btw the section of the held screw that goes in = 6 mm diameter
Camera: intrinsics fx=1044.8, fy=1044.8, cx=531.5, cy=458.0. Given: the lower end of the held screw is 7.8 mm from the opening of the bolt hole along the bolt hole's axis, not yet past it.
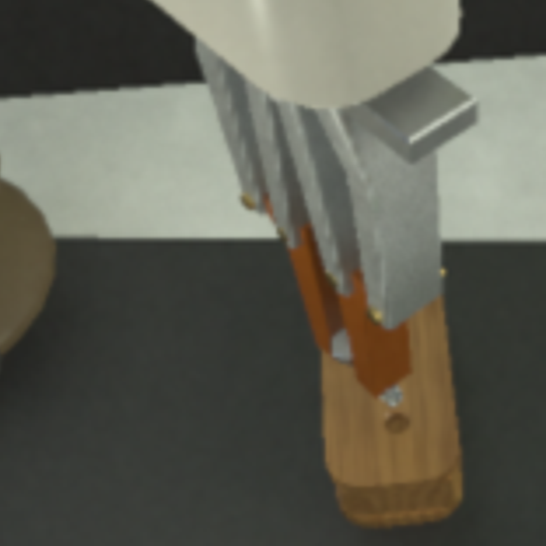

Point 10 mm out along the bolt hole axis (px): (393, 403)
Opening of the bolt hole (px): (396, 421)
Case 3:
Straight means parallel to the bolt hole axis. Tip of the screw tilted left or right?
Right
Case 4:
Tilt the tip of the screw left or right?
Left
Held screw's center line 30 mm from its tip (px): (355, 353)
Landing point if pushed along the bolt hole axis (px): (396, 411)
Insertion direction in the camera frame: [-0.02, 0.51, 0.86]
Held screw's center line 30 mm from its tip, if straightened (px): (383, 338)
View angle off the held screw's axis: 33°
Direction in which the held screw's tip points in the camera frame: [0.24, 0.37, 0.90]
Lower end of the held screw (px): (394, 397)
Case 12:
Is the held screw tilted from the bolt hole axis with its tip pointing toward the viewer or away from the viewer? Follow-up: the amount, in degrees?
Away, 5°
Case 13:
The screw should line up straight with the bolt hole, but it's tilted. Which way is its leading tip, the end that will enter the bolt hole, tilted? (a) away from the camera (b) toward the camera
a
